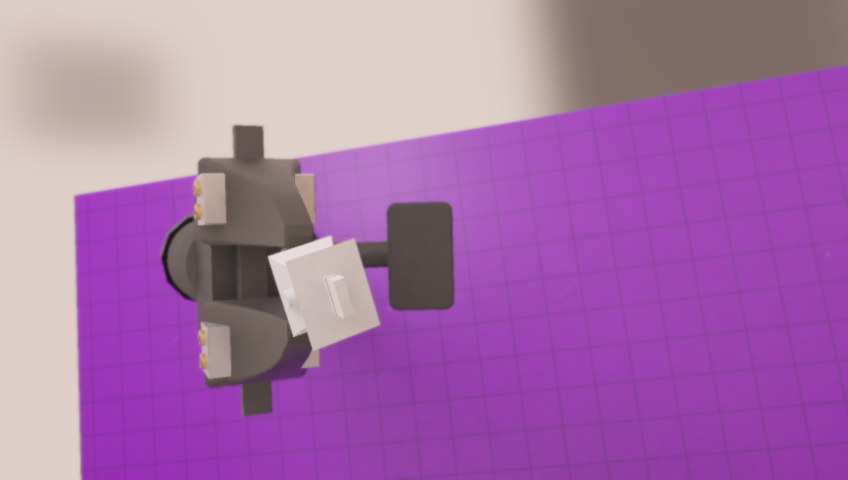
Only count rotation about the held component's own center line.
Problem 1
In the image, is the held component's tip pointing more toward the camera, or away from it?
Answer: Toward

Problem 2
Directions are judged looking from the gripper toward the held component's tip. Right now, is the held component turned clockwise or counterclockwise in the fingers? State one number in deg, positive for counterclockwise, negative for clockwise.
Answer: -16

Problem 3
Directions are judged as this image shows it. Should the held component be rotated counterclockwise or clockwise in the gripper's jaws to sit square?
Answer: Clockwise

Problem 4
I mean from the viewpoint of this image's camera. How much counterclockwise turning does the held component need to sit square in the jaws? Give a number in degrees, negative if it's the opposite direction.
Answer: -16
